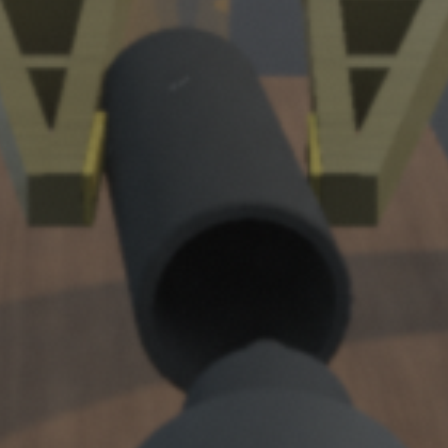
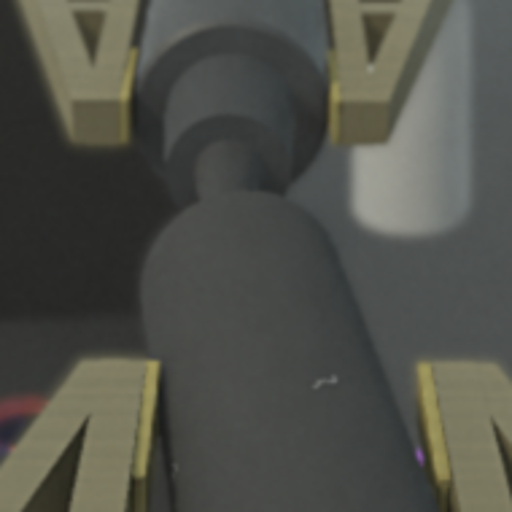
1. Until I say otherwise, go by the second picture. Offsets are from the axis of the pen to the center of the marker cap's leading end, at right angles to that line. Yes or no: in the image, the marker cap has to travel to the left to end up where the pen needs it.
Yes
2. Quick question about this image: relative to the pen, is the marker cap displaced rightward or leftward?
It's displaced rightward.
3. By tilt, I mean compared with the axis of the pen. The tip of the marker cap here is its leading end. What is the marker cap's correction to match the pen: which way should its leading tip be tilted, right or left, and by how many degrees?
Right, 7 degrees
